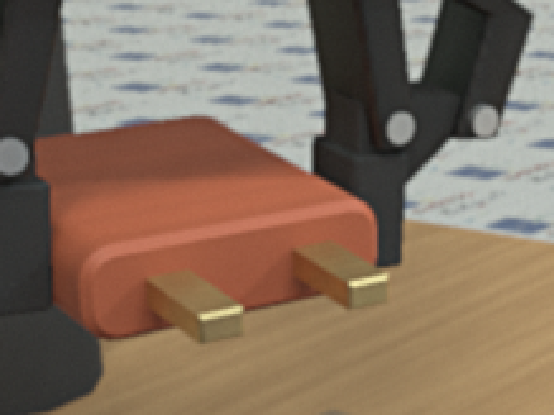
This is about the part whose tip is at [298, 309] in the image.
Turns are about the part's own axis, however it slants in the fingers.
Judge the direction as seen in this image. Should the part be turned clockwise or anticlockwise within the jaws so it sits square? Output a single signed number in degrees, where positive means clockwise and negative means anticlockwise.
+5
